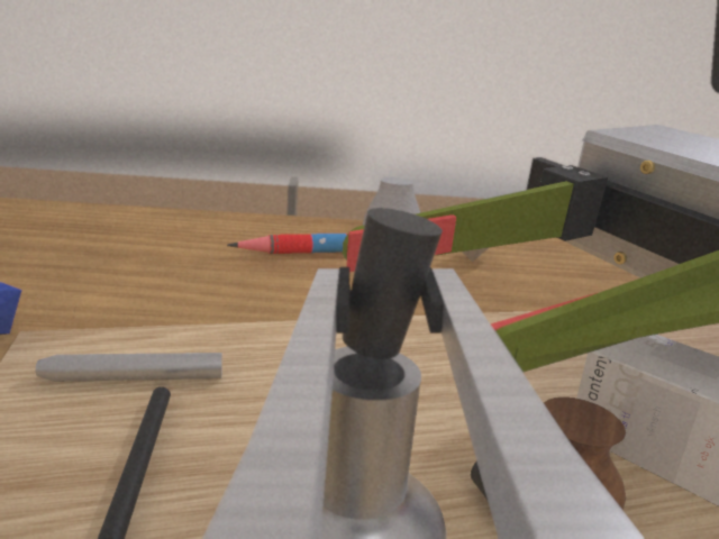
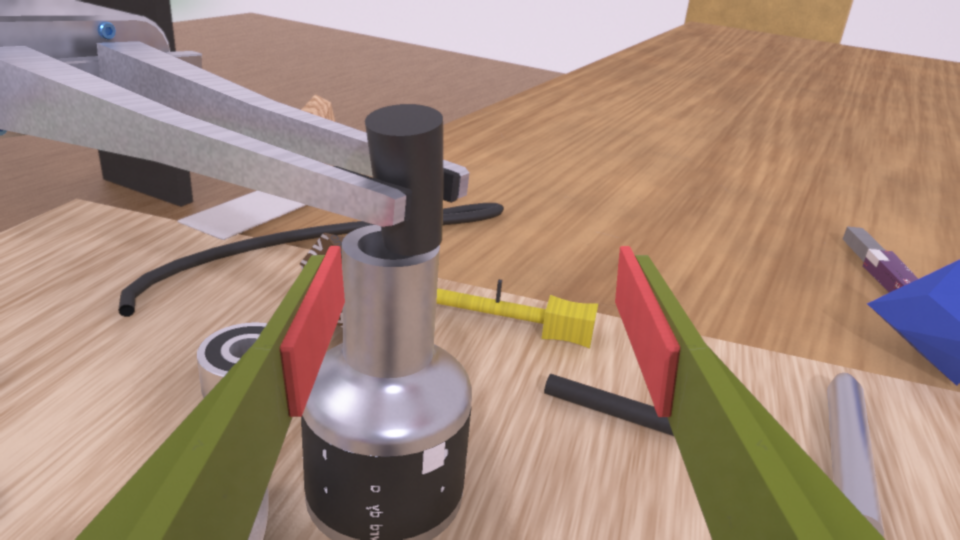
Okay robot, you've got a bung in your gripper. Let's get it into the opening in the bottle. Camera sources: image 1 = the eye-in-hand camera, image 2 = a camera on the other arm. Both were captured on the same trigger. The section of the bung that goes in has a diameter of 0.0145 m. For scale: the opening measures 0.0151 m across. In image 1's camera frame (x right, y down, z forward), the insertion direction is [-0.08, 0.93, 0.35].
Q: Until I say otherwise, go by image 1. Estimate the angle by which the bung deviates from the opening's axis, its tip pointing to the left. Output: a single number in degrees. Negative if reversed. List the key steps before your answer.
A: Tip at (371, 342)
20 mm back along its center line: (394, 258)
If it were straight, that would be at (379, 255)
The difference has a component of 15.4 px to the right
At about 4.9 px/mm, that's 15.4 / 4.9 = 3.1 mm
Its top leans asin(3.1 / 20) = 9° that way, so its tip points to the left
Final answer: 9
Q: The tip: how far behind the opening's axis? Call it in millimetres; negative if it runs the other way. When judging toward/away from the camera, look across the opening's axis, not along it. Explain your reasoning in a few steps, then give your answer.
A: Image 1: tip at (371, 342), opening at (369, 370)
Image 2: tip at (412, 239), opening at (391, 244)
Let g be the gap along the axis, d the offset away from image 1's camera, and s the offset to the right in image 1
s ≈ -0.1 mm
In image 1 it looks 5.9 mm out along the axis: 0.86 g + 0.51 d = 5.9
In image 2 it looks 1.3 mm out along the axis: 0.9 g - 0.29 d - 0.34 s = 1.3
Solving: g = 3.3 mm, d = 6.0 mm
Final answer: 6.0
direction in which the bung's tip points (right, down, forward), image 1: [-0.23, 0.91, 0.35]
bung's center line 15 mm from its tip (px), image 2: (408, 178)
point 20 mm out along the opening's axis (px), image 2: (393, 159)
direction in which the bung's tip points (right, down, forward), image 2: [0.01, 0.81, 0.58]
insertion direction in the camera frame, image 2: [-0.08, 0.88, 0.47]
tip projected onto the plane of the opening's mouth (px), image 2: (412, 252)
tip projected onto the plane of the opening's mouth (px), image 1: (369, 356)
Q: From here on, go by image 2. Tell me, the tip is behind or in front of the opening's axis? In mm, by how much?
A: 3.7 mm in front
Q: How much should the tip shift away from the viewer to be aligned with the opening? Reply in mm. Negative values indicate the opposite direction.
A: 3.7
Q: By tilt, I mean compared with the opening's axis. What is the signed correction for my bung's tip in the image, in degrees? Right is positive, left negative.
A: -6°
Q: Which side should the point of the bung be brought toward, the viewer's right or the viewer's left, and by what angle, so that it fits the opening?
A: The viewer's left, 6°
